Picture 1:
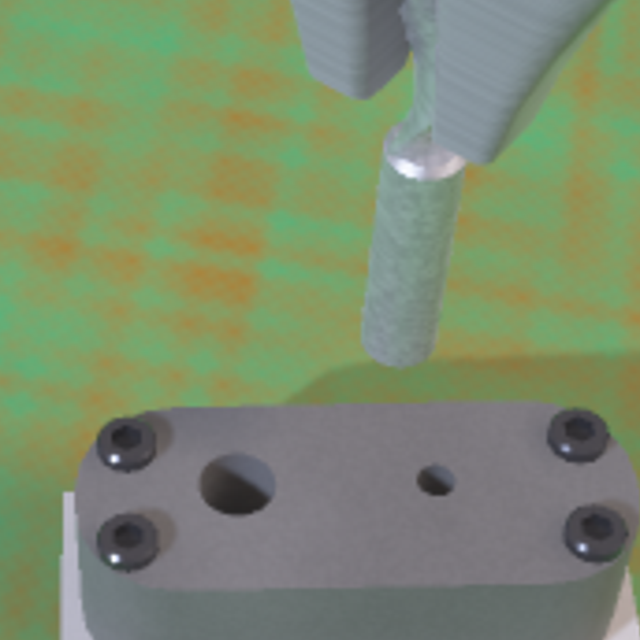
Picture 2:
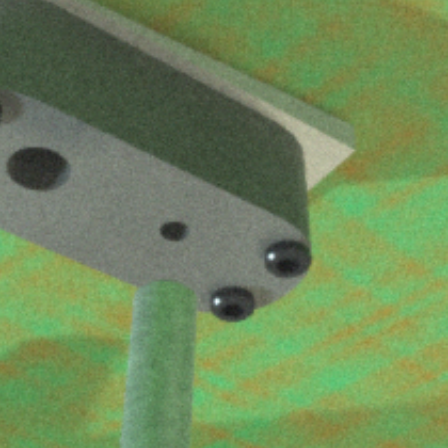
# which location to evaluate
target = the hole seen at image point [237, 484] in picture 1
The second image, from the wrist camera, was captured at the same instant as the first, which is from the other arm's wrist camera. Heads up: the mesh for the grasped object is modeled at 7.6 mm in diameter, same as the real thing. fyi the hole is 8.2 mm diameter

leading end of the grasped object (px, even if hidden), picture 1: [397, 341]
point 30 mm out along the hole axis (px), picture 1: [243, 296]
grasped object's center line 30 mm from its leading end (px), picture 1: [426, 142]
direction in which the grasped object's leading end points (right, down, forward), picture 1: [0.02, 0.58, 0.82]
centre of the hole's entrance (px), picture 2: [38, 169]
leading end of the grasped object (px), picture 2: [166, 293]
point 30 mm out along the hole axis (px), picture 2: [10, 371]
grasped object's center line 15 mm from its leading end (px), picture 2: [158, 405]
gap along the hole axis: 16.0 mm
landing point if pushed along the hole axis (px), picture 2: [169, 194]
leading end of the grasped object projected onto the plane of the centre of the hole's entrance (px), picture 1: [386, 437]

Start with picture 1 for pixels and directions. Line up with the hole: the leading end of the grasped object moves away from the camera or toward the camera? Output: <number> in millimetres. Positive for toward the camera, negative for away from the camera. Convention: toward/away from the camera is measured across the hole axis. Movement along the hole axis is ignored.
7.7

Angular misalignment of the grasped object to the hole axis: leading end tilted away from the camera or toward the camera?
away

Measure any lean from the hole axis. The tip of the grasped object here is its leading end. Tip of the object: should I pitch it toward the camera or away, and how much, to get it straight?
Toward, 3.4°

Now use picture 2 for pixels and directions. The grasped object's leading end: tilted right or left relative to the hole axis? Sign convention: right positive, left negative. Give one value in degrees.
1.5

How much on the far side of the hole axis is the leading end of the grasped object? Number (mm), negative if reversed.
2.6
